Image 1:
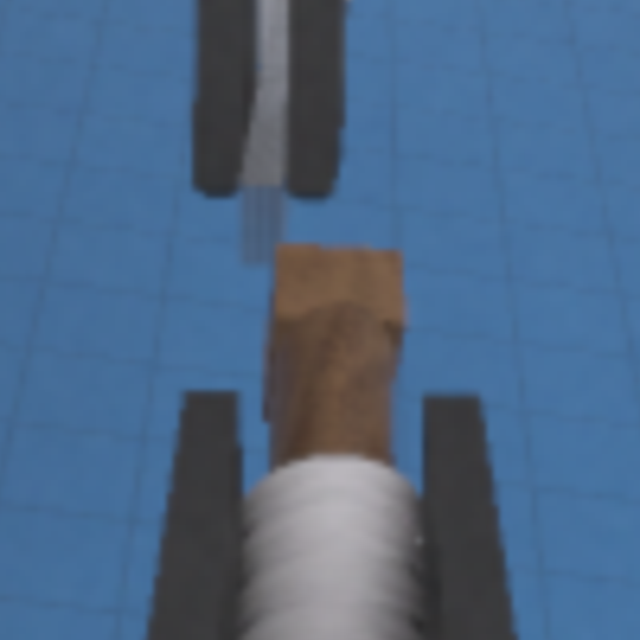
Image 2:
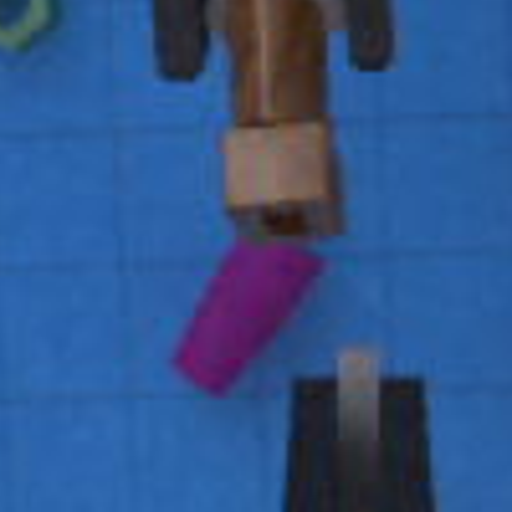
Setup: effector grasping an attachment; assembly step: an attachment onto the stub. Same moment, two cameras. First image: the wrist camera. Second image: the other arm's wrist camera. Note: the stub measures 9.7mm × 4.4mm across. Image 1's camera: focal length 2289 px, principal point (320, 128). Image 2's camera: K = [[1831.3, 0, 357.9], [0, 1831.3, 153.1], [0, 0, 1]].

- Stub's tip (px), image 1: (260, 225)
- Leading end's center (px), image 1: (331, 300)
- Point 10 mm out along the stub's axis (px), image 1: (251, 277)
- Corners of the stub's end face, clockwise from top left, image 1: (239, 183), (281, 185), (281, 266), (239, 264)
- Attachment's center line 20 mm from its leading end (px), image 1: (331, 474)
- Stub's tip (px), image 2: (358, 343)
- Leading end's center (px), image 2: (286, 224)
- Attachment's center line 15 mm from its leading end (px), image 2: (280, 99)
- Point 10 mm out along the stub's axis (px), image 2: (358, 256)
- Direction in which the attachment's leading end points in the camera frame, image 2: [0.06, 0.95, -0.30]
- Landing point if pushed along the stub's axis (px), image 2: (286, 344)
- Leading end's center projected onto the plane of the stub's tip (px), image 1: (340, 228)

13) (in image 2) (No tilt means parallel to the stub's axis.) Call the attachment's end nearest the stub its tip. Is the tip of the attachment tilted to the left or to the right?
The tip is tilted to the right.

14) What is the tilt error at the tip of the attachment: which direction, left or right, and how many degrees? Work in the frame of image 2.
Right, 3°

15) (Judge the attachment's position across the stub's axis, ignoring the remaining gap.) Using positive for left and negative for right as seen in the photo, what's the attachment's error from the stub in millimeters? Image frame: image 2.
+8.2 mm

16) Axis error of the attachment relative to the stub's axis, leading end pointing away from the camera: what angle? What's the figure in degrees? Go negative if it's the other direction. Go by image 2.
-20

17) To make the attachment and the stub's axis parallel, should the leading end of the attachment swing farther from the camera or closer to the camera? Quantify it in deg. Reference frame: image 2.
20 degrees farther

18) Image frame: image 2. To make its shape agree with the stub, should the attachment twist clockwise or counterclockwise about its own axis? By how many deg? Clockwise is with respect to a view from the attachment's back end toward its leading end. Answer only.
5 degrees counterclockwise

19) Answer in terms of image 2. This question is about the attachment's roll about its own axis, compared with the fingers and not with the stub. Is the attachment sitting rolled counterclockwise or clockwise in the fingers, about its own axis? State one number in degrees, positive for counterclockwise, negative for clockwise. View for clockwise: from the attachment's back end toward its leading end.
-5
